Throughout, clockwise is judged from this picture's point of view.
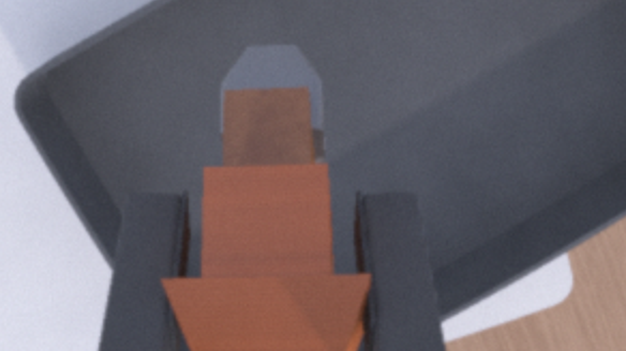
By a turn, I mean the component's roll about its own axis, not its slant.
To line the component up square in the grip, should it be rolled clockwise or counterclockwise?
clockwise
